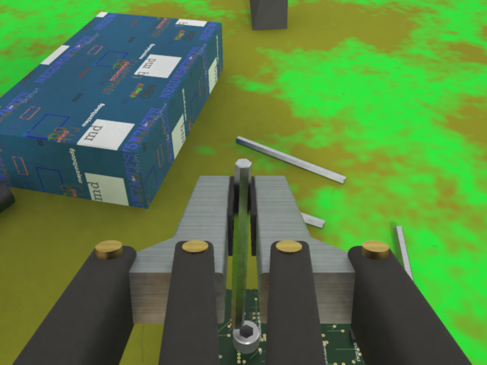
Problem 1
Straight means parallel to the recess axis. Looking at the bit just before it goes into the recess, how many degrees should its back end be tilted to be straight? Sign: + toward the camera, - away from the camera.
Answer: +4°
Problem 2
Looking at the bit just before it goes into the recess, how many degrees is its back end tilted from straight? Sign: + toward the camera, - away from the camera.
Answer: -4°
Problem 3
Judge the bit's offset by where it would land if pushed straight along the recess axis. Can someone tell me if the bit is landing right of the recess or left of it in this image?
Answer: It's landing left of it.
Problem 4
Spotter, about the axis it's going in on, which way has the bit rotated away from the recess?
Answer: Clockwise
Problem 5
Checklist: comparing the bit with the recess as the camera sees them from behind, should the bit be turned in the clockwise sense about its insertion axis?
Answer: No
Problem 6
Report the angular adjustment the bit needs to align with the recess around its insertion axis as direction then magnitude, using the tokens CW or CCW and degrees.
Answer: CCW 21
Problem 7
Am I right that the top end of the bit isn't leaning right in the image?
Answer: No
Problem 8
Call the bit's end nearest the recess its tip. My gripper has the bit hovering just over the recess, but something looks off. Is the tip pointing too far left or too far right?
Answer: Too far left.
